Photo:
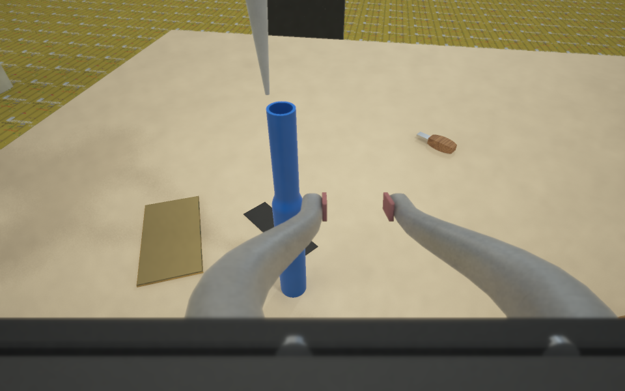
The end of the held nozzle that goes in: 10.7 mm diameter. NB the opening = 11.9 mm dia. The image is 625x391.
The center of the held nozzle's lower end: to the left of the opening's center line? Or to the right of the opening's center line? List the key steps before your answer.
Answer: Bottom at (267, 94), opening at (281, 108)
Gap along the axis ≈ 9.0 mm
Pushed straight in, it lands at (269, 111)
Its miss has a component of 12.2 px to the left
Scale that way ≈ 2.06 px/mm
Offset = 12.2 / 2.06 = 5.9 mm
Final answer: Left
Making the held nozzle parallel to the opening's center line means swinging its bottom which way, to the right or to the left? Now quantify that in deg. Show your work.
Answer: Bottom at (267, 94)
30 mm back along its center line: (259, 27)
If it were straight, that would be at (261, 27)
The difference has a component of 1.5 px to the left
At about 2.43 px/mm, that's 1.5 / 2.43 = 0.6 mm
Its top leans asin(0.6 / 30) = 1° that way, so its bottom points to the right
Final answer: Left, 1 degree
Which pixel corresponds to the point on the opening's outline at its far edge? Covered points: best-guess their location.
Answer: (280, 102)
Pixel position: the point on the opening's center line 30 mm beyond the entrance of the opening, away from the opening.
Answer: (276, 46)
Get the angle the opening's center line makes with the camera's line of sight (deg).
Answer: 62 degrees
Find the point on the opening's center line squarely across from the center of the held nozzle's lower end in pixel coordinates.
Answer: (279, 91)
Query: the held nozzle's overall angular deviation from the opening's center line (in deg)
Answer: 1 degree
